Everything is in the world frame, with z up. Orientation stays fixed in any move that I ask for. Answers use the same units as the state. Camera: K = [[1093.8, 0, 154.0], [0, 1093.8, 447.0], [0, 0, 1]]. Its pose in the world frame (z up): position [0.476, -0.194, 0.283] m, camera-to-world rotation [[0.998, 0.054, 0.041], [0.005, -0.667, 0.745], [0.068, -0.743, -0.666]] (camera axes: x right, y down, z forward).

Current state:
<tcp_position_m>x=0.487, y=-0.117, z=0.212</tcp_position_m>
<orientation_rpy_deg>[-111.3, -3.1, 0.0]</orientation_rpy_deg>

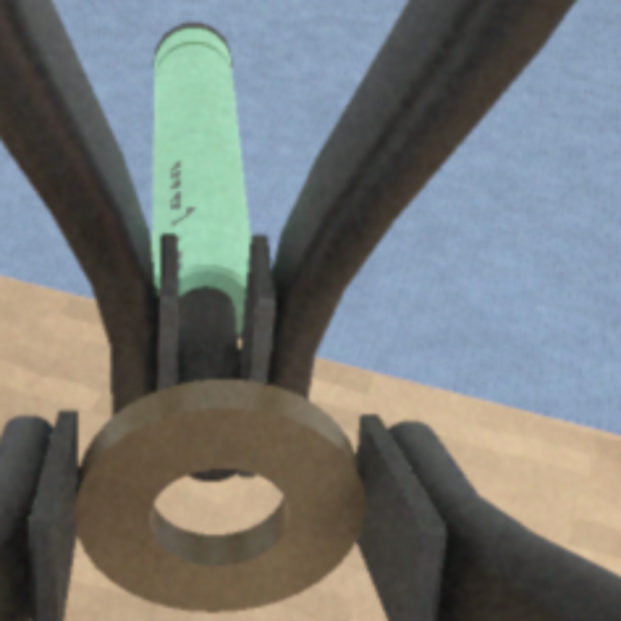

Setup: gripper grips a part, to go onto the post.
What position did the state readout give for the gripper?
x=0.487, y=-0.117, z=0.212

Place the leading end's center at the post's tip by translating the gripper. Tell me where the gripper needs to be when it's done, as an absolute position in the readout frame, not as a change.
x=0.487, y=-0.106, z=0.206

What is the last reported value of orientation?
[-111.3, -3.1, 0.0]

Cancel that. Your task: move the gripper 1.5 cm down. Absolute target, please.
x=0.487, y=-0.117, z=0.197
